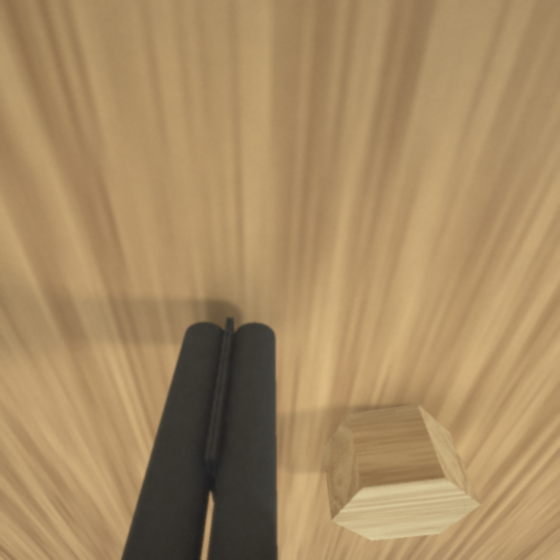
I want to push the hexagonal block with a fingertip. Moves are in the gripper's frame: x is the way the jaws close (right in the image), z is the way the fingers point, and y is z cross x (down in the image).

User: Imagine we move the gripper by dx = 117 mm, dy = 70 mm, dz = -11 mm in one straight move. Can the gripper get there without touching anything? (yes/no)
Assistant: no
